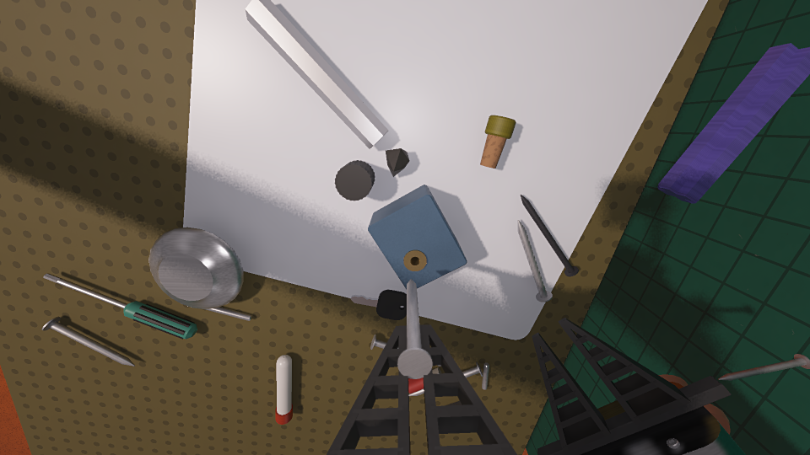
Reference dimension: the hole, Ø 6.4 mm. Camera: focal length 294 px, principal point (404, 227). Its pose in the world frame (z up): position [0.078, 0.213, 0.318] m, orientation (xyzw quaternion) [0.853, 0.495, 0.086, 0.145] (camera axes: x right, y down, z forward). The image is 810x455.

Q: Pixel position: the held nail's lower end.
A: (411, 279)

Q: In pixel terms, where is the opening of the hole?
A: (415, 261)

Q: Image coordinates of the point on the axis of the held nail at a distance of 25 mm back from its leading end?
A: (412, 300)

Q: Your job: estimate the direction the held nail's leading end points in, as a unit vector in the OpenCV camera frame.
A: [0.00, -0.25, 0.97]

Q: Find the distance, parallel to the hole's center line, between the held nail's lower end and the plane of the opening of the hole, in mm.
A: 23 mm

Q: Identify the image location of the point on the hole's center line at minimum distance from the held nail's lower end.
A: (416, 278)

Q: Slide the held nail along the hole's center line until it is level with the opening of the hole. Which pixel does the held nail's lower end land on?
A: (410, 262)

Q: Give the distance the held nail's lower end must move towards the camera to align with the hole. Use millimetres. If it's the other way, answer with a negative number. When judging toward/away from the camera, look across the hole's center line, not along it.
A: 1

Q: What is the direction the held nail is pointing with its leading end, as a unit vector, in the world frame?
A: [0.07, -0.04, -1.00]

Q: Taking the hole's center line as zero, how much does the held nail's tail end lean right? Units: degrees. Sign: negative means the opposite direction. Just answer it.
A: 0

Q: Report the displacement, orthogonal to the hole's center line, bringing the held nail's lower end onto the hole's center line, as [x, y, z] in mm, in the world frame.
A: [0.7, 3.1, 0.0]

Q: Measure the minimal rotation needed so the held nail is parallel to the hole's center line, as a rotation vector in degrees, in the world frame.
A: [2, 4, 0]
